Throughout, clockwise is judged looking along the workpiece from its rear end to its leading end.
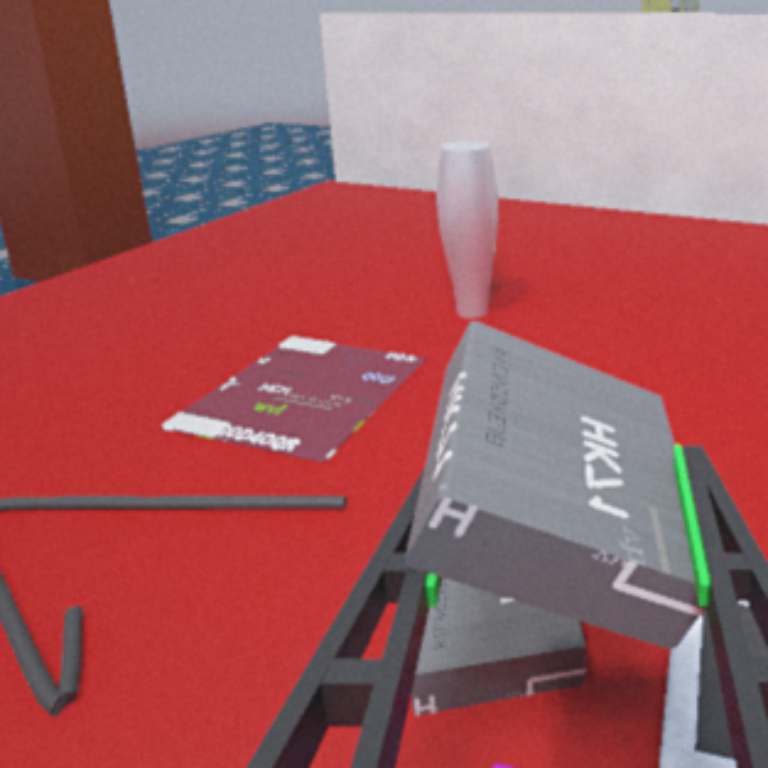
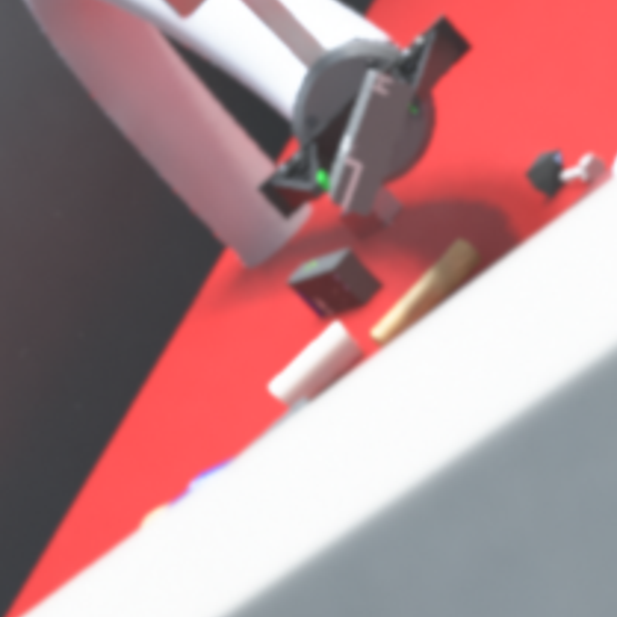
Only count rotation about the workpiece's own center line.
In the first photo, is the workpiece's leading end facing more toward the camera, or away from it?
Away
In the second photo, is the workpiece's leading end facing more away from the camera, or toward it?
Toward
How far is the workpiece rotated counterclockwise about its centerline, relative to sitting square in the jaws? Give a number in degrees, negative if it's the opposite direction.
-27
